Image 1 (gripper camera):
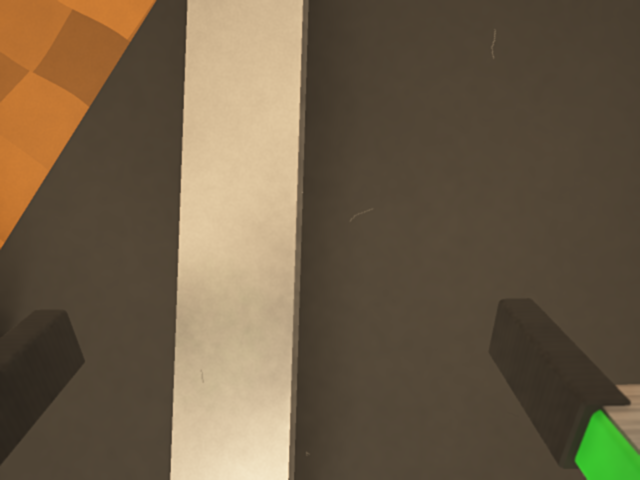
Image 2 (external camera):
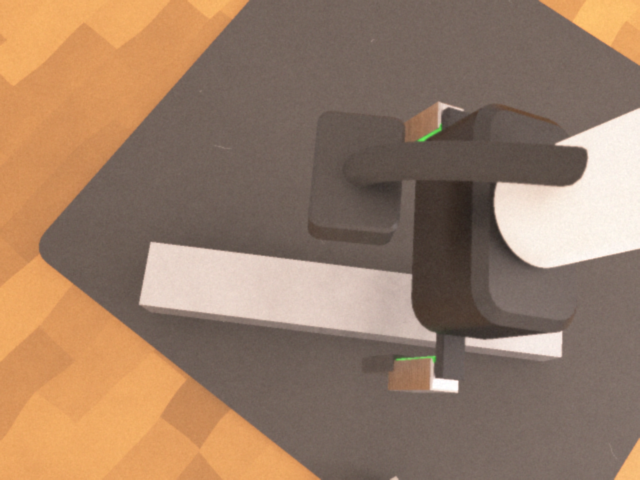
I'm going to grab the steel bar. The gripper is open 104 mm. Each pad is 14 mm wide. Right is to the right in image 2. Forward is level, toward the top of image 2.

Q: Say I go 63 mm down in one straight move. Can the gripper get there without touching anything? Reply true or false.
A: false
